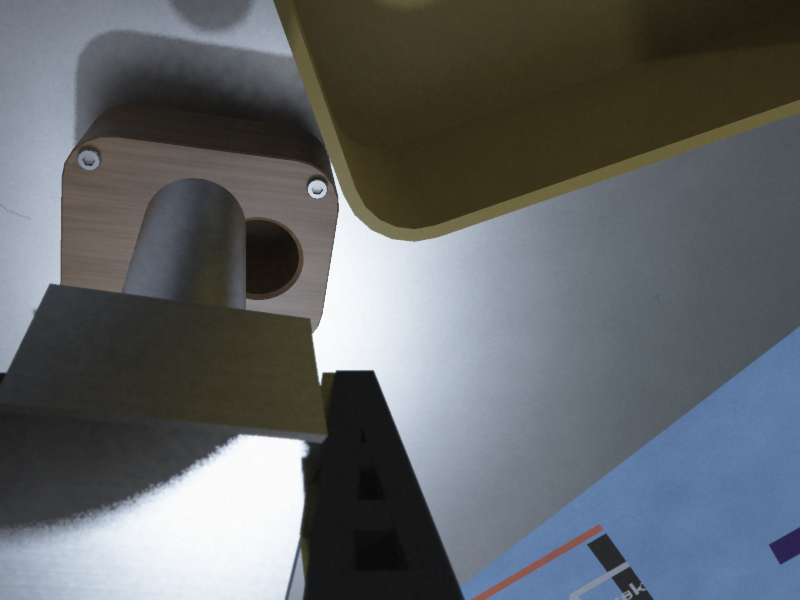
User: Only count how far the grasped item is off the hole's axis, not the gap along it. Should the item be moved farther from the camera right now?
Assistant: Yes

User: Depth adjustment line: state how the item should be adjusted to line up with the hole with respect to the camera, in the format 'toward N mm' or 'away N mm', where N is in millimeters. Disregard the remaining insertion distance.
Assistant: away 17.4 mm

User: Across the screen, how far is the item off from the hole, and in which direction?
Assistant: 12.7 mm to the left
